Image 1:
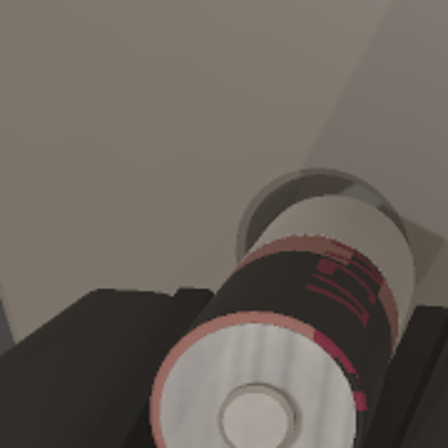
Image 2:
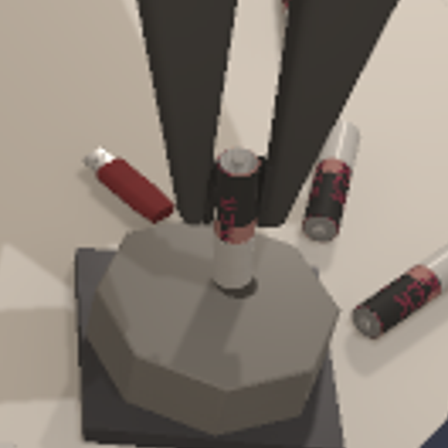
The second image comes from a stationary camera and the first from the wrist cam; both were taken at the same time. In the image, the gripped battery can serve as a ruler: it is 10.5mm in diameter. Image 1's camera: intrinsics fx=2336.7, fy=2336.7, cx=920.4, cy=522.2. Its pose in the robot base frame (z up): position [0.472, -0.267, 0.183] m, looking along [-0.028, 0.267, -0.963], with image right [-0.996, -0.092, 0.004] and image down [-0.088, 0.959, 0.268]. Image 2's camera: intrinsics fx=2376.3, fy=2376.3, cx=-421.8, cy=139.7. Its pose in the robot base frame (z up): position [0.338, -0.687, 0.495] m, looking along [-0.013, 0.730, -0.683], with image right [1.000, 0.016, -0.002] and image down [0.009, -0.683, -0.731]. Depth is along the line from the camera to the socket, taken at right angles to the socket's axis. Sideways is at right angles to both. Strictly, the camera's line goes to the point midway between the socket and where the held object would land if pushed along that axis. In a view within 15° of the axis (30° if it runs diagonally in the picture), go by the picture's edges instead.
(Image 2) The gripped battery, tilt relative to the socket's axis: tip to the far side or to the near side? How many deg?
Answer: Far side, 4°
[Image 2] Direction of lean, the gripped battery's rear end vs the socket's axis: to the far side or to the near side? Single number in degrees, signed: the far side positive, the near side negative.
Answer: -4
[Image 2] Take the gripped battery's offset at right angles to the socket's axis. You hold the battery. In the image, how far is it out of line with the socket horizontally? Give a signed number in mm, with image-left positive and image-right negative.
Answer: +1.5 mm
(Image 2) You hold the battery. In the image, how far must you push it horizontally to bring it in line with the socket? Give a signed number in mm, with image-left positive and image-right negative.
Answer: -1.5 mm
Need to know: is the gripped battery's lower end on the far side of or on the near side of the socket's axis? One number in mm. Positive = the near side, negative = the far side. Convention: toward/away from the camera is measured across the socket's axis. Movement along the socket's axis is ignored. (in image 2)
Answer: -0.2
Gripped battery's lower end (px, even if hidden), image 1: [335, 272]
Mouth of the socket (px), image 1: [323, 255]
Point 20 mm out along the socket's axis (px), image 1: [242, 308]
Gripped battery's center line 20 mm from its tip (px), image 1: [306, 327]
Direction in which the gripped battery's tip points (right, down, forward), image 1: [-0.15, -0.27, 0.95]
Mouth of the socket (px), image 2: [235, 282]
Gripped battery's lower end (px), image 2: [231, 275]
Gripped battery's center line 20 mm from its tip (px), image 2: [234, 224]
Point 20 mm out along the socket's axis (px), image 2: [249, 230]
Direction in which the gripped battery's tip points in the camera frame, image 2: [0.15, 0.71, 0.68]
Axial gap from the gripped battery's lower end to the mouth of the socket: 2.0 mm
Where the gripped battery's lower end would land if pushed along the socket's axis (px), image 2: [230, 280]
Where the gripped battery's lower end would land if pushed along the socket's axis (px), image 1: [342, 267]
